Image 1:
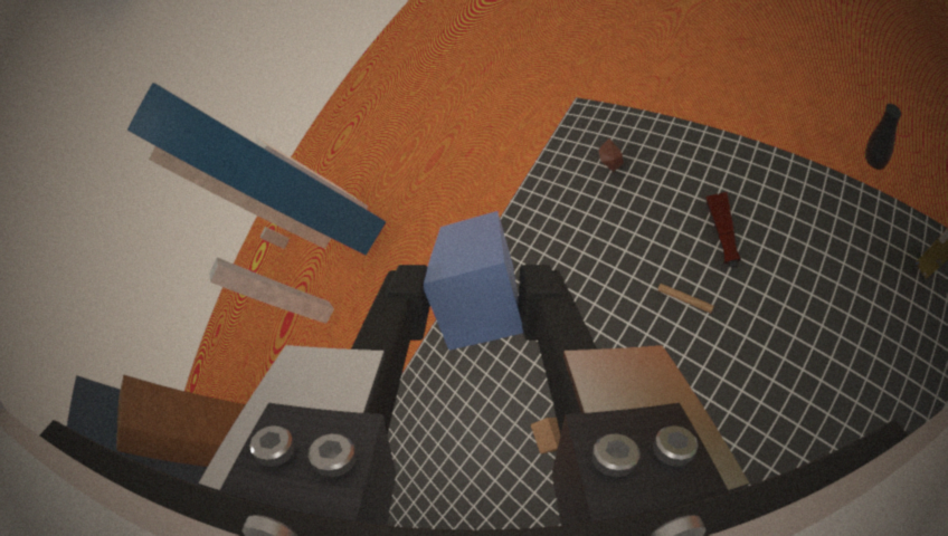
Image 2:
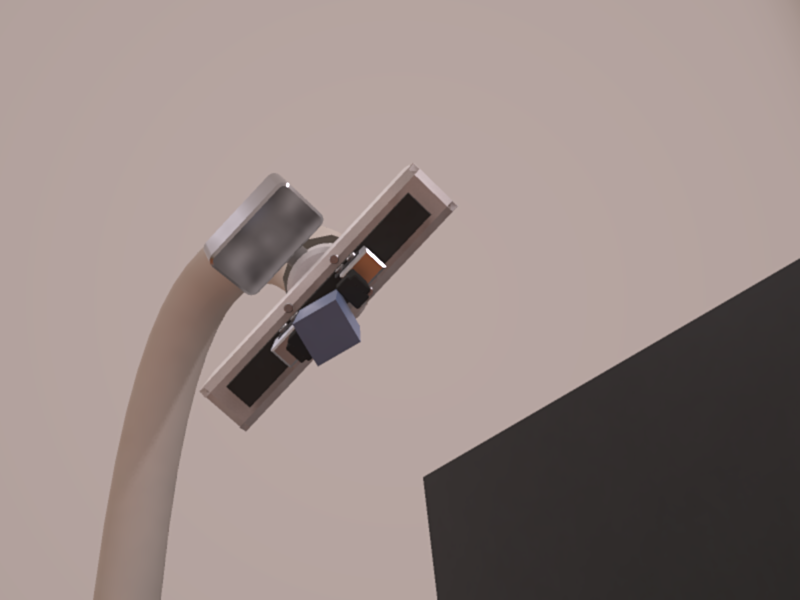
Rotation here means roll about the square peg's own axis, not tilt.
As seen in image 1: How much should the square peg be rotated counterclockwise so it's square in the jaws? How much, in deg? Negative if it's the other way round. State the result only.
-17

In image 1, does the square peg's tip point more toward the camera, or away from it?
away

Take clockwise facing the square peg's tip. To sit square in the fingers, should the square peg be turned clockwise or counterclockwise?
counterclockwise

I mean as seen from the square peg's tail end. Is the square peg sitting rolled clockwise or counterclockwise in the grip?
counterclockwise

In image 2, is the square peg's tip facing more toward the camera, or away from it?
toward
